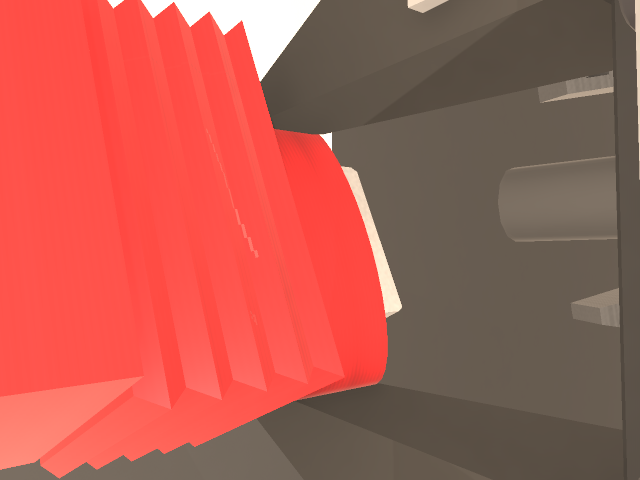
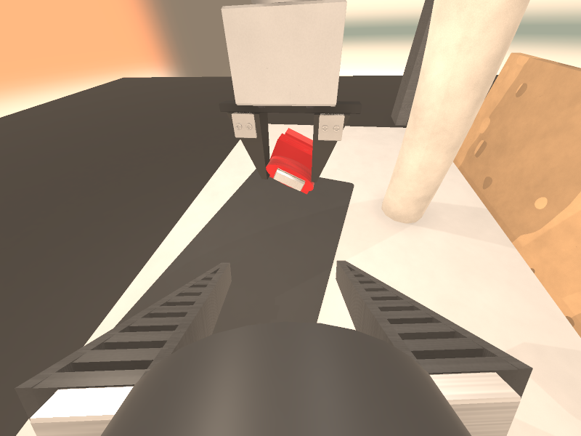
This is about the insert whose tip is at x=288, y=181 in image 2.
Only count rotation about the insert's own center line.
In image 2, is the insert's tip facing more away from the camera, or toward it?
Toward

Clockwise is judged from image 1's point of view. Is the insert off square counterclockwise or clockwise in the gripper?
Counterclockwise

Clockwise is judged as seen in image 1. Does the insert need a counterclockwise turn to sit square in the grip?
No
